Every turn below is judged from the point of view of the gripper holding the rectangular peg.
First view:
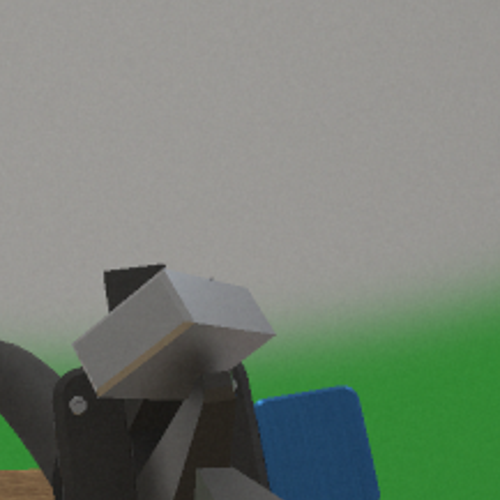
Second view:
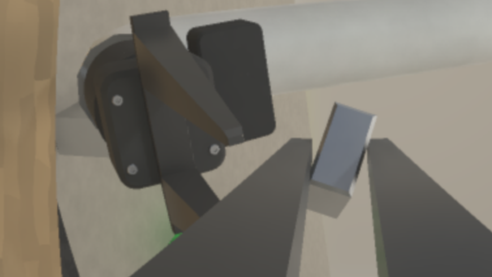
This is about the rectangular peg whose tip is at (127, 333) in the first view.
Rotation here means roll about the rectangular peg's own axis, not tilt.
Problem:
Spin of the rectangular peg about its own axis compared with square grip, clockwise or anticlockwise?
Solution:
clockwise
